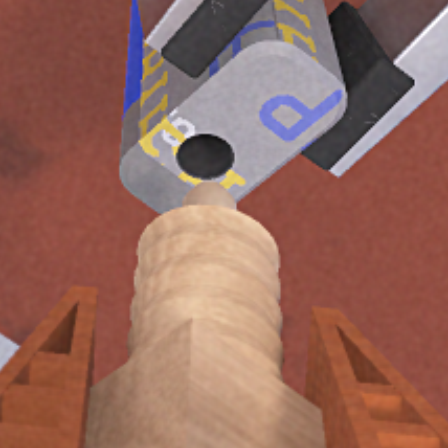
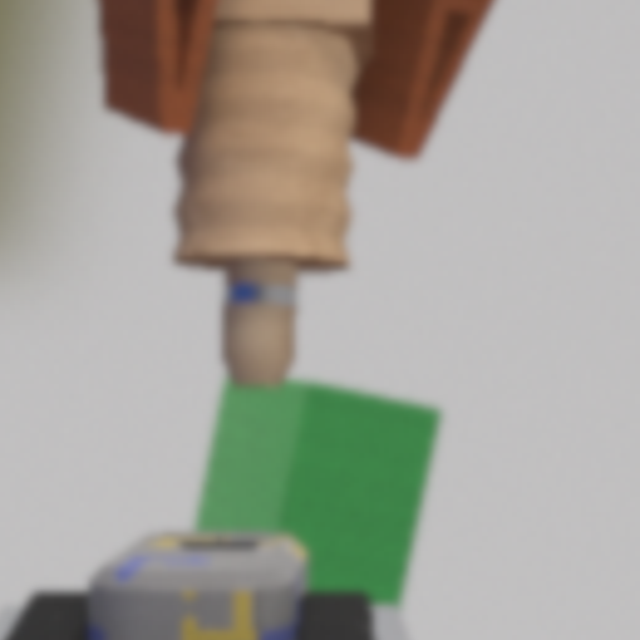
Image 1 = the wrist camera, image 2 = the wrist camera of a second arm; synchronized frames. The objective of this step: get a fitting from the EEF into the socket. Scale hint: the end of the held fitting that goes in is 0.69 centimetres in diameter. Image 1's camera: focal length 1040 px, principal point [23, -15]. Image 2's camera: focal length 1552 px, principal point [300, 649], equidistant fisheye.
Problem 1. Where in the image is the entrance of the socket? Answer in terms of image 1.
[205, 157]
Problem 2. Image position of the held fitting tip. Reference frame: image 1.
[209, 194]
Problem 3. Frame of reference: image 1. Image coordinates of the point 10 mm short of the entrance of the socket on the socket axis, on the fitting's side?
[206, 203]
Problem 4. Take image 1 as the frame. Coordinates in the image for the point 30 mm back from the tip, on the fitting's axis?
[203, 387]
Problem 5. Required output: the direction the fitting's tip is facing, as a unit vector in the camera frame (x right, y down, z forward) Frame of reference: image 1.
[0.18, -0.50, 0.85]
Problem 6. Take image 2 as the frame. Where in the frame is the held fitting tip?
[257, 385]
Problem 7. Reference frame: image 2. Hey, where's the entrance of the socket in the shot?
[219, 544]
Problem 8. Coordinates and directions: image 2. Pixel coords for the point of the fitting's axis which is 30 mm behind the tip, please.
[268, 69]
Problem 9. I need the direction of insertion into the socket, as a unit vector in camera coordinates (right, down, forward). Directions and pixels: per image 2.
[-0.01, 0.98, 0.18]
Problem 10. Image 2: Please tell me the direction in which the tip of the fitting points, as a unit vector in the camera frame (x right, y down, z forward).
[-0.03, 0.99, 0.13]
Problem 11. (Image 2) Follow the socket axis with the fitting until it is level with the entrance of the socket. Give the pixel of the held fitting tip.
[256, 550]
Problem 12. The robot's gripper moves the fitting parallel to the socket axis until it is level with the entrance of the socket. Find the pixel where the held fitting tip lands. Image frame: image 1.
[206, 123]
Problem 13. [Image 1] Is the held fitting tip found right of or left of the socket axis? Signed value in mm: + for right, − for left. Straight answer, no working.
0
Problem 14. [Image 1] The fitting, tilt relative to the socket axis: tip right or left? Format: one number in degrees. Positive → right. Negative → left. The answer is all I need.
3
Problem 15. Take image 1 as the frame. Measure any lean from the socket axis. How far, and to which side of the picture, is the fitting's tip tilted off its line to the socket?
3° to the right
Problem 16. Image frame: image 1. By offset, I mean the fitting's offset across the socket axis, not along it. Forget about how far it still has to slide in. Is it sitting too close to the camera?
Yes
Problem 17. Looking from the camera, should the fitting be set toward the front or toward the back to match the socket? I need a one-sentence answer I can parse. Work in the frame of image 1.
It should be set toward the back.
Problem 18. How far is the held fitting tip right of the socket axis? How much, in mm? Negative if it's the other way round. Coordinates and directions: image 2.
3
